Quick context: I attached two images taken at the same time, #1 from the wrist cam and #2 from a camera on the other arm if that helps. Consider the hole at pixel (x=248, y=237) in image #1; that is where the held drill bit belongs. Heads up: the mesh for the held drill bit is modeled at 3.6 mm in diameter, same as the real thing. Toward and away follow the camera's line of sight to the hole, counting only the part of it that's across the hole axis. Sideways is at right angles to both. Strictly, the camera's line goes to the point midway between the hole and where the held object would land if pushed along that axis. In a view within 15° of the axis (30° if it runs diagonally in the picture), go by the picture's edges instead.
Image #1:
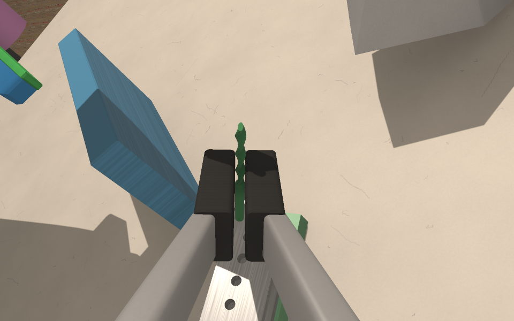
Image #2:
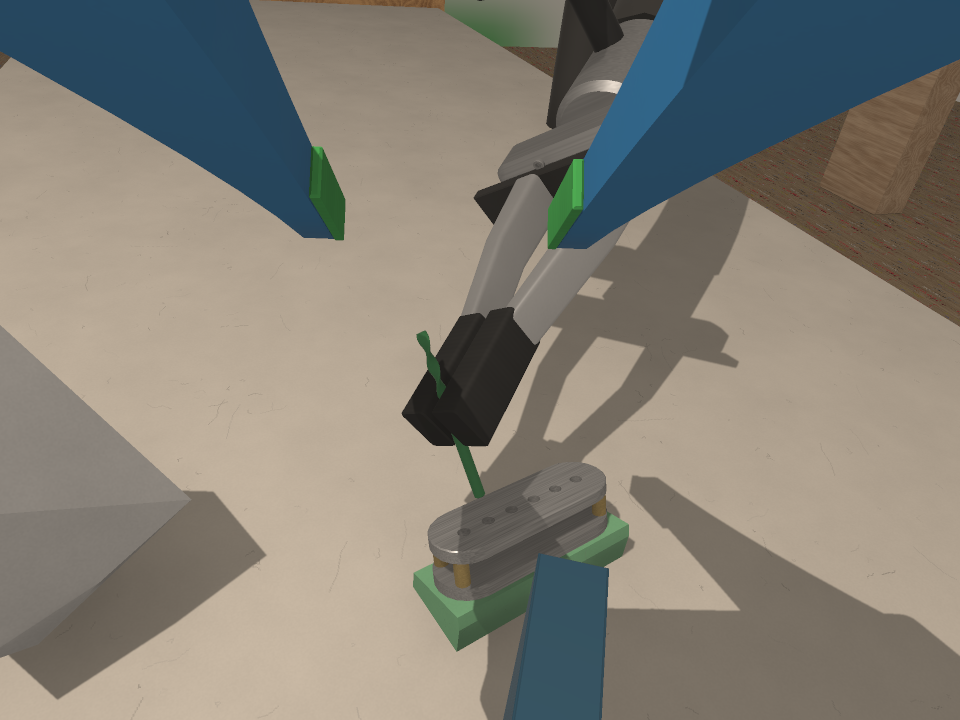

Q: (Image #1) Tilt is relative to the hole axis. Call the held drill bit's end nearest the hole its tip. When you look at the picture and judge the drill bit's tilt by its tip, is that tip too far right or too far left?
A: The tip is too far left.
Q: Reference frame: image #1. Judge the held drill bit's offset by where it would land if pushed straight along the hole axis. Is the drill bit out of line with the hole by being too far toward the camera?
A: No
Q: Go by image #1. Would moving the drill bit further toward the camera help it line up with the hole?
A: Yes
